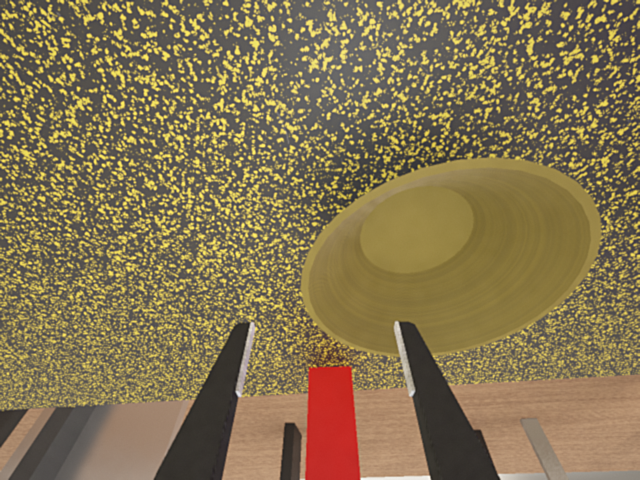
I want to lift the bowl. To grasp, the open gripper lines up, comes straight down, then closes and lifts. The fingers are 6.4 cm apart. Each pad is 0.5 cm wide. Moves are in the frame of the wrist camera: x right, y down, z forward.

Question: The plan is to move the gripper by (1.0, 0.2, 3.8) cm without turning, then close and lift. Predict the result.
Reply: It swings in the fingers, since they grip too far from its center of mass.

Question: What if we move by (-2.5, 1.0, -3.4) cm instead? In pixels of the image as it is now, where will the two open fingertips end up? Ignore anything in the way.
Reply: (154, 385) and (345, 384)

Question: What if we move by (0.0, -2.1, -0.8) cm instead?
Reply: (249, 281) and (399, 280)

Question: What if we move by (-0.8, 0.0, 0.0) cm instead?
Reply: (237, 325) and (377, 324)

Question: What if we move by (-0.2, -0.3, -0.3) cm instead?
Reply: (248, 319) and (390, 319)

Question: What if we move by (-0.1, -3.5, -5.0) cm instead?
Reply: (209, 253) and (439, 251)

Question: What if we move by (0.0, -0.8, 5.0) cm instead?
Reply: (273, 287) and (373, 287)

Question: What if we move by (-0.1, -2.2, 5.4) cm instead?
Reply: (272, 266) and (370, 265)

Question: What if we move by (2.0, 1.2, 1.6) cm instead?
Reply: (299, 337) and (424, 337)
